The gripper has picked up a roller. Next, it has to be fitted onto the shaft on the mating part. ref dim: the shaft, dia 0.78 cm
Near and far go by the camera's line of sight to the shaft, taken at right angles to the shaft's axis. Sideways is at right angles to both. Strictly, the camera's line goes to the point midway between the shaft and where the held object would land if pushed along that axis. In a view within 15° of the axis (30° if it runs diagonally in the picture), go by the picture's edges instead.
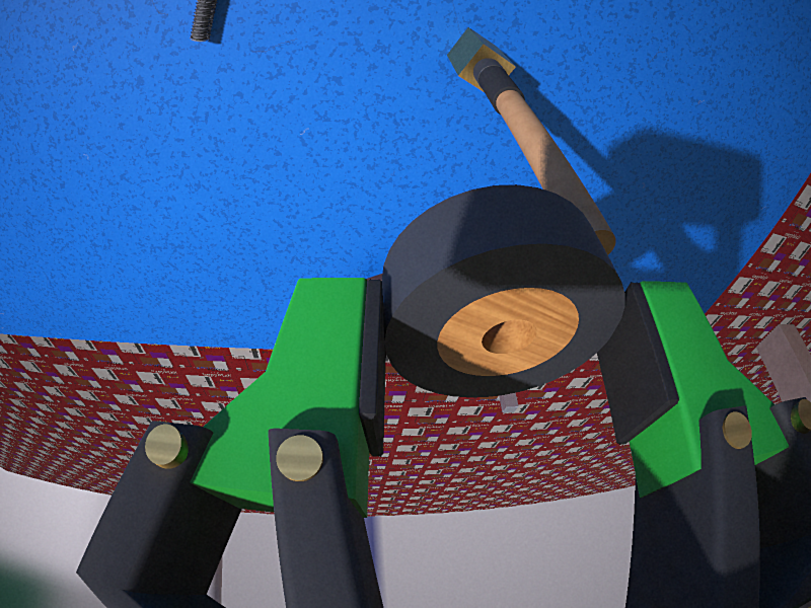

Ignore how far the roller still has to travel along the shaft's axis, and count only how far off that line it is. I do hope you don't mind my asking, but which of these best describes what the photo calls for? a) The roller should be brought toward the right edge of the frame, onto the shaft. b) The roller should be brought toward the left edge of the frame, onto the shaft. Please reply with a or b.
a
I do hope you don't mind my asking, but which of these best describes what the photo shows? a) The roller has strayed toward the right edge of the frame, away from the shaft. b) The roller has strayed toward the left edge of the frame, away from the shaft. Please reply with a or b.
b
